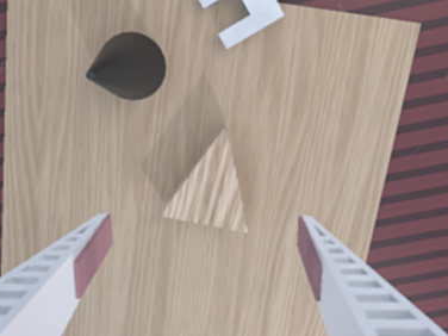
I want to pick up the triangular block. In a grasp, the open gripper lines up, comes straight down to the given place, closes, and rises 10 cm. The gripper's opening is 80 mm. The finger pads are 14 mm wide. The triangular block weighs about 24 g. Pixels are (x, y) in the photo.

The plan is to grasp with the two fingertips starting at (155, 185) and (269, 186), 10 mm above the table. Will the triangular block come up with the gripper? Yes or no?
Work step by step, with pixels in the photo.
Way in: clear.
The fingers overlap it by 9 mm from their tips.
Width at the pads: 46 mm
Once gripped, the pads press on it about 25° from head-on.
Weight: about 24 g
Center of mass: (211, 187), 2 mm horizontally from the middle of where it's gripped
The pads can hold that.
Answer: Yes
